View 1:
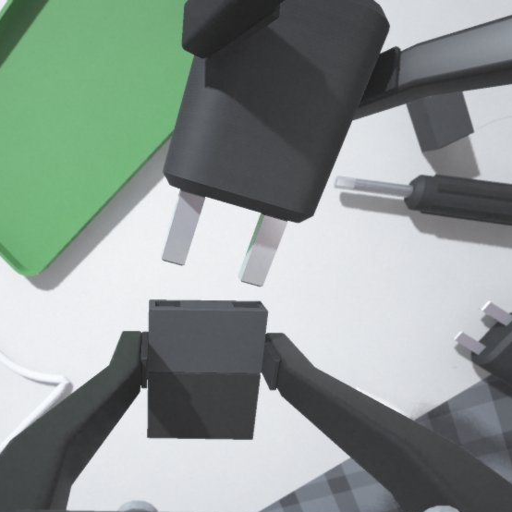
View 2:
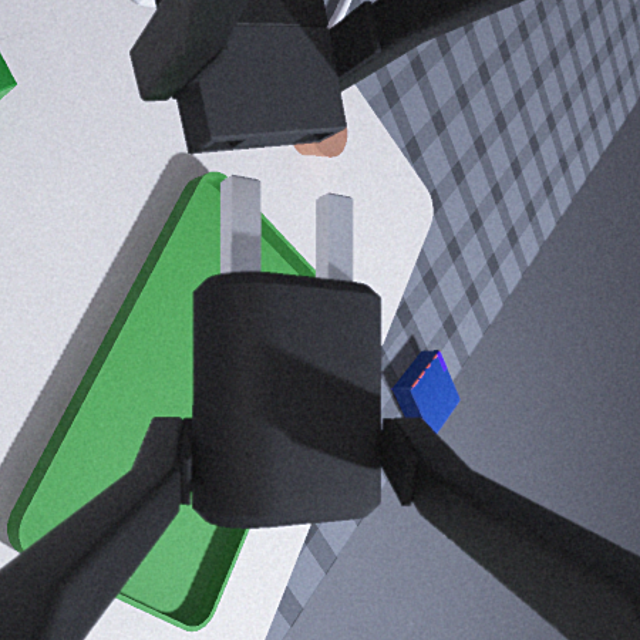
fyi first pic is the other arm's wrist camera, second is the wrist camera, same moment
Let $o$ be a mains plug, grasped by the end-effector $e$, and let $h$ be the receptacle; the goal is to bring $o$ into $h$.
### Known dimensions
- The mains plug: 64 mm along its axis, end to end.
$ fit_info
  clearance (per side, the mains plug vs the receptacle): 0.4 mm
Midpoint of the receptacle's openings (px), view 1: (206, 304)
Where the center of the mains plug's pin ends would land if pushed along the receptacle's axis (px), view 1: (208, 307)
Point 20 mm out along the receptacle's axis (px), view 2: (291, 243)
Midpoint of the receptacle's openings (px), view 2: (270, 141)
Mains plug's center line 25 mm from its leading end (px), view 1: (243, 177)
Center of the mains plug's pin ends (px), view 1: (211, 272)
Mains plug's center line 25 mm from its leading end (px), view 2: (289, 317)
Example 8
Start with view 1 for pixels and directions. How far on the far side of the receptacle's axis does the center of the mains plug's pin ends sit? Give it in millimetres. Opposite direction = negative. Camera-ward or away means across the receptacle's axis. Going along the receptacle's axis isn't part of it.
-3
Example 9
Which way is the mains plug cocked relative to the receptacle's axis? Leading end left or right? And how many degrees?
15 deg left
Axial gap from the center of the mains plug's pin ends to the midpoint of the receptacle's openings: 10 mm
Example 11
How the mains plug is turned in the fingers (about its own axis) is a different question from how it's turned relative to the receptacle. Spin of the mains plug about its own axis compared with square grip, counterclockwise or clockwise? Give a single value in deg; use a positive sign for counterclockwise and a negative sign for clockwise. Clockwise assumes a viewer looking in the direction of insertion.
-28
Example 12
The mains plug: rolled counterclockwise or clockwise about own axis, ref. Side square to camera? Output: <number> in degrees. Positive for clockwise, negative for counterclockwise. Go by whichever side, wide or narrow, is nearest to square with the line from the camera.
-13
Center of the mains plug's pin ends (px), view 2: (289, 188)
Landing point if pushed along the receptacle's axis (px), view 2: (279, 135)
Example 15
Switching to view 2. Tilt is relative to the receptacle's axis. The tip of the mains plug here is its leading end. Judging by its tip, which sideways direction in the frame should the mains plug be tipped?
Left
